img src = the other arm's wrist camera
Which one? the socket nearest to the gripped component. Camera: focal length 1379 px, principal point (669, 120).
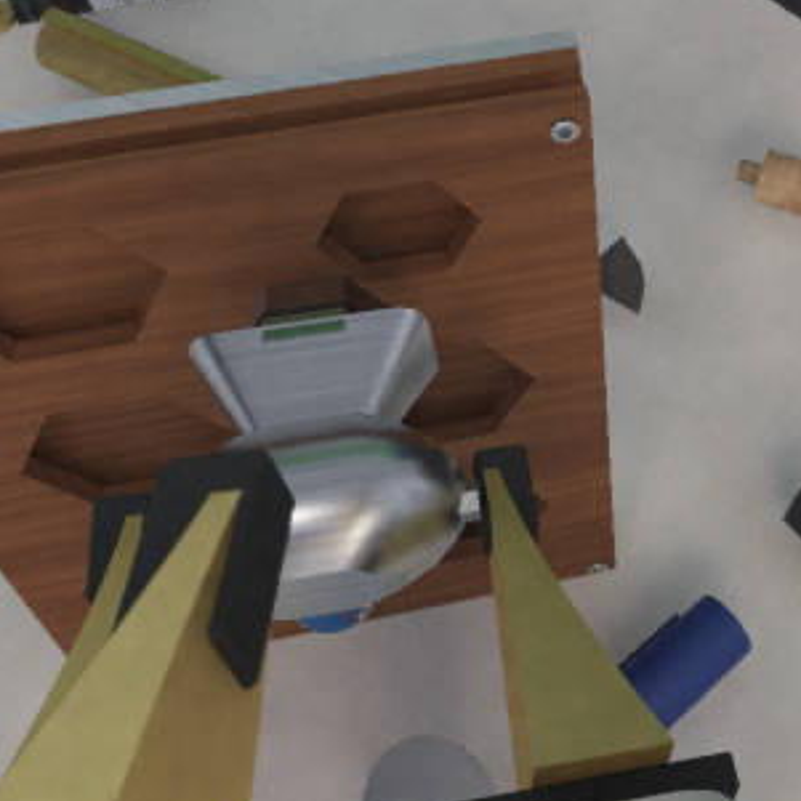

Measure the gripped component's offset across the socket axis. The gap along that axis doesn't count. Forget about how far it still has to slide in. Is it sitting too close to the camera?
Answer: No
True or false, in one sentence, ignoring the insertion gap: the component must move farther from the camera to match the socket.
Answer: False, it must not move farther from the camera.
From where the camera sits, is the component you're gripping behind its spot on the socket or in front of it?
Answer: Behind
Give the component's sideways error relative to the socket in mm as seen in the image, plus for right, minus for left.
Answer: -17.0 mm
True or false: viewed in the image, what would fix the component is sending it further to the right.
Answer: True
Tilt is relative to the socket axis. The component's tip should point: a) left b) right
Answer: a
